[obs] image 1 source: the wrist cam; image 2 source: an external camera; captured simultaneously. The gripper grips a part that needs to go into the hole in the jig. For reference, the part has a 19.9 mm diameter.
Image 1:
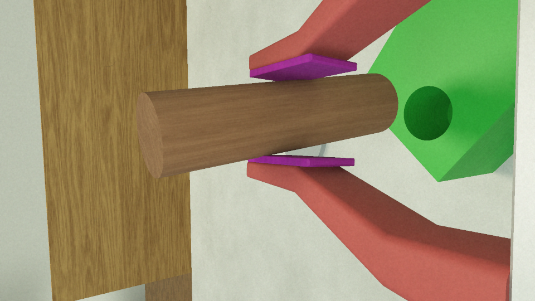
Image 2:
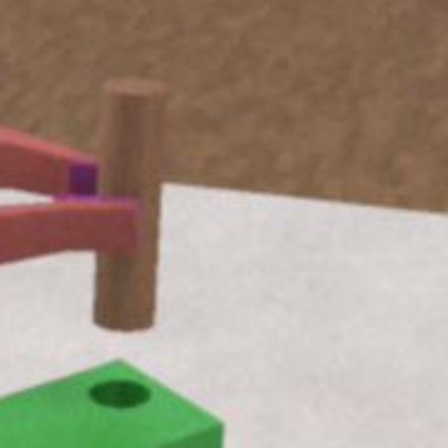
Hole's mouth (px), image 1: (426, 113)
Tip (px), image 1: (373, 103)
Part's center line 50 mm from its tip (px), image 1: (243, 122)
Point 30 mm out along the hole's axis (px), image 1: (370, 113)
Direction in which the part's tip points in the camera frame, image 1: [0.83, -0.17, 0.52]
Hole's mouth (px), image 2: (120, 393)
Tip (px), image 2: (123, 322)
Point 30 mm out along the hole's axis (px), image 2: (122, 309)
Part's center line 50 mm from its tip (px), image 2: (131, 167)
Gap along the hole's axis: 27.3 mm
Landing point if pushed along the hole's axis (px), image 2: (121, 399)
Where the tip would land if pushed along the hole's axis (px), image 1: (423, 104)

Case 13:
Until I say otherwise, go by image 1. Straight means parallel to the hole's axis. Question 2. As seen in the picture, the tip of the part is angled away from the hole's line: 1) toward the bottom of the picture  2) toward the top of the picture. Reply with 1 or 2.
2

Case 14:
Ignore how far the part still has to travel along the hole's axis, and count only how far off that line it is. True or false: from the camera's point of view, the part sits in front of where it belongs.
False

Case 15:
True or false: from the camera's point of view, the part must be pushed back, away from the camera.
False

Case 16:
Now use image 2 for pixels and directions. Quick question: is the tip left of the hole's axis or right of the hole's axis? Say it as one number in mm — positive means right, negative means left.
0.5
